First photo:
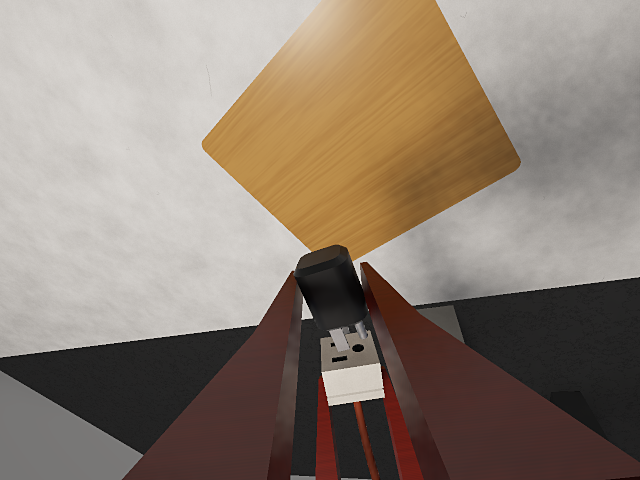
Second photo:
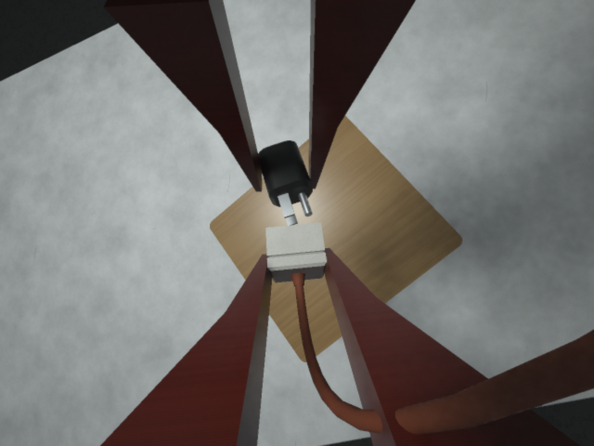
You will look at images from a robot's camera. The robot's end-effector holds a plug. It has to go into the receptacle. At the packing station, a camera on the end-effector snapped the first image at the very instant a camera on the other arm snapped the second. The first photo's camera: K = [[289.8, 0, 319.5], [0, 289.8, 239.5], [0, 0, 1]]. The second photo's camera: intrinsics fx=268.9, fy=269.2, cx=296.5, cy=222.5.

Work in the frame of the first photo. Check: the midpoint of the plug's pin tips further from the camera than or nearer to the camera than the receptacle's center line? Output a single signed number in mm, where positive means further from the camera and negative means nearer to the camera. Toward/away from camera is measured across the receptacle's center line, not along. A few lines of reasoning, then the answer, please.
The first photo: tip at (353, 339), receptacle at (347, 349)
The second photo: tip at (299, 218), receptacle at (294, 235)
Let g be the gap along the axis, d the offset away from the first photo's camera, and s the offset to the right in the first photo
s ≈ 4.1 mm
In the first photo it looks 4.6 mm out along the axis: 0.78 g + 0.63 d - 0.01 s = 4.6
In the second photo it looks 9.8 mm out along the axis: 0.92 g - 0.4 d = 9.8
Solving: g = 9.0 mm, d = -3.8 mm
Final answer: -3.8
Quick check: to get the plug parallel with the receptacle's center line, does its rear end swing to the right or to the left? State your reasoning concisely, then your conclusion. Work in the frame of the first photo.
Tip at (353, 339)
50 mm back along its center line: (320, 259)
If it were straight, that would be at (339, 253)
The difference has a component of 19.8 px to the left
At about 2.06 px/mm, that's 19.8 / 2.06 = 9.6 mm
Its rear end leans asin(9.6 / 50) = 11° that way, so its tip points to the right
Final answer: right
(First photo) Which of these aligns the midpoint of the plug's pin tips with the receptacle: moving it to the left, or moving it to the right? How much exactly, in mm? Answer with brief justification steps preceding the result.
Tip at (353, 339), receptacle at (347, 349)
Gap along the axis ≈ 9.0 mm
Pushed straight in, it lands at (355, 353)
Its miss has a component of 7.4 px to the right
Scale that way ≈ 1.81 px/mm
Offset = 7.4 / 1.81 = 4.1 mm
Final answer: 4.1 mm left
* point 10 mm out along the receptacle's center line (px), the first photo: (345, 334)
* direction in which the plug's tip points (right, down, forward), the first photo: [0.36, 0.88, 0.30]
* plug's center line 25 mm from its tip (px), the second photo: (288, 184)
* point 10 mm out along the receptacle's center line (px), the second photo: (292, 220)
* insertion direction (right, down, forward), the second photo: [0.09, 0.89, -0.44]
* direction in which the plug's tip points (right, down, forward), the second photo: [0.28, 0.86, -0.42]
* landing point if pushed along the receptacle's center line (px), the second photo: (301, 231)
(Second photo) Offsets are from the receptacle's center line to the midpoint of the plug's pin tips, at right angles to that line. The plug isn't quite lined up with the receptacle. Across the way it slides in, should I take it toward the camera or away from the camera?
away
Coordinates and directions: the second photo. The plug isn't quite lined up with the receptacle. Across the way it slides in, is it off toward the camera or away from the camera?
toward
